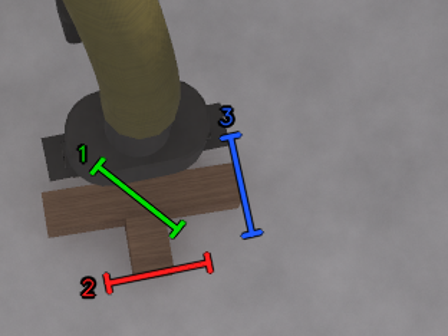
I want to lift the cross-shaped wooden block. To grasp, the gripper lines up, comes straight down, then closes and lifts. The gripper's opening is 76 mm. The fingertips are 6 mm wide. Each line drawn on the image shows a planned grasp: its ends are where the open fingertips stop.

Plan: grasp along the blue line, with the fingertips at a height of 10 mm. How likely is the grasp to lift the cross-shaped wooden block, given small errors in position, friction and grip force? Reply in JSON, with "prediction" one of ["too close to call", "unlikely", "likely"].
{"prediction": "unlikely"}
